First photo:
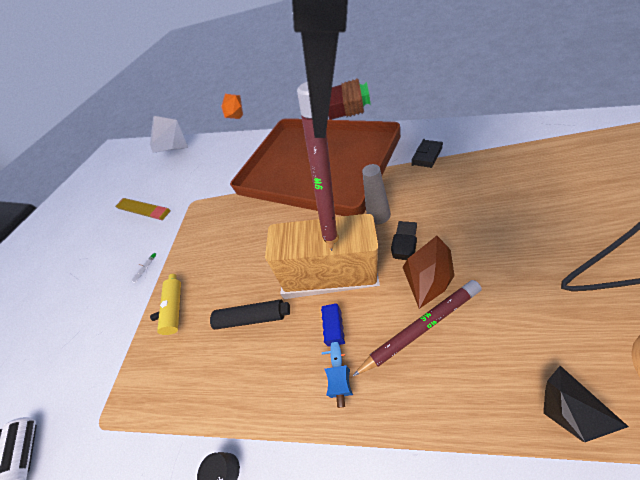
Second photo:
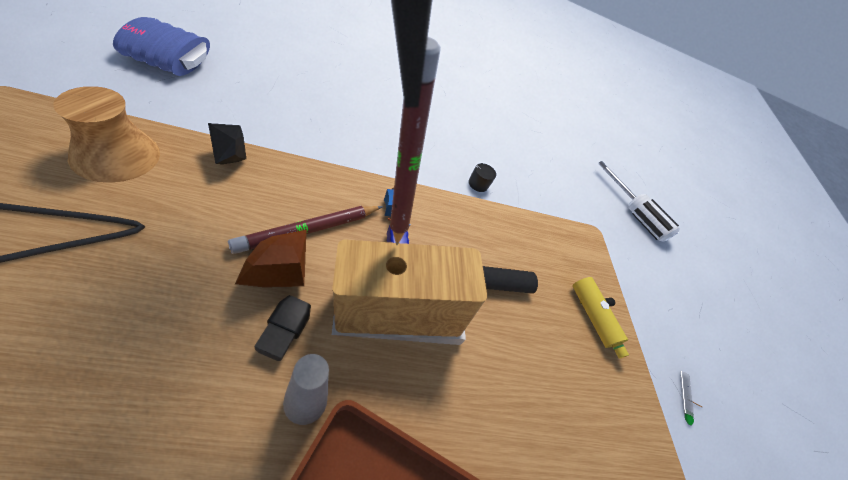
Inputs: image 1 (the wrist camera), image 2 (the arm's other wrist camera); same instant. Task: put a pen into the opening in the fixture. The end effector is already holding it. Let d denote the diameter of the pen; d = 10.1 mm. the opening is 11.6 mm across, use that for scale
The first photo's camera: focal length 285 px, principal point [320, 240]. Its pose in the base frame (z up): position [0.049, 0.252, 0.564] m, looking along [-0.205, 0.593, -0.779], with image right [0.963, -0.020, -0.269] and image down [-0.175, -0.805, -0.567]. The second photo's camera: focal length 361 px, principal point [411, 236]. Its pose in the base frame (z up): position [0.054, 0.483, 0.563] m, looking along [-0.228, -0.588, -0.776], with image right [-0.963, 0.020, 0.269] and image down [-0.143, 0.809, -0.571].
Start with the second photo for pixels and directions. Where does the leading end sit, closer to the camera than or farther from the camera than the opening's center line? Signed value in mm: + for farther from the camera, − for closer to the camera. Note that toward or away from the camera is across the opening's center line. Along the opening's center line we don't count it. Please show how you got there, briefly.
The second photo: leading end at [396, 244], opening at [396, 265]
The first photo: leading end at [331, 250], opening at [331, 237]
Let g be the gap along the axis, d the offset away from the second photo's camera, and s the offset to the right in the second photo
s ≈ -2.1 mm
In the second photo it looks 11.7 mm out along the axis: 0.53 g + 0.85 d + 0.01 s = 11.7
In the first photo it looks -9.0 mm out along the axis: 0.6 g - 0.77 d + 0.22 s = -9.0
Solving: g = 1.9 mm, d = 12.6 mm
=> 12.6

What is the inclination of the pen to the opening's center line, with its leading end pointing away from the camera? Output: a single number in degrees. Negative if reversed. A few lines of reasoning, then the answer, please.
If it were straight, the pen would be seen about 35° from end-on
It's seen about 34° from end-on
Its tail end leans 35 - 34 = 1° closer to the camera, so its leading end points farther from the camera
=> 1

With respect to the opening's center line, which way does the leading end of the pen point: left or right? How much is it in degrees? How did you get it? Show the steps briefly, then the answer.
Leading end at [396, 244]
50 mm back along its center line: [405, 183]
If it were straight, that would be at [409, 182]
The difference has a component of 3.4 px left
At about 2.2 px/mm, that's 3.4 / 2.2 = 1.5 mm
Its tail end leans asin(1.5 / 50) = 2° that way, so its leading end points right
=> Right, 2°
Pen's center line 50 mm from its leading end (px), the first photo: [324, 200]
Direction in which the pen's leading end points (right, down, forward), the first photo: [0.11, 0.60, 0.79]
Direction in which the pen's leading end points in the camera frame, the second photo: [-0.11, 0.57, 0.81]
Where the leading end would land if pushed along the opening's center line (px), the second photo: [396, 246]
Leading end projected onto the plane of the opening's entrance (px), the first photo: [331, 251]

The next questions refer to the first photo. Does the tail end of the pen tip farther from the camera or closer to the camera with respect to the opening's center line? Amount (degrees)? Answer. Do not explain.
Farther, 1°

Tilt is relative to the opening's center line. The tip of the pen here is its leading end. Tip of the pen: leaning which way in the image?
Left

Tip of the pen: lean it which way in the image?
Right
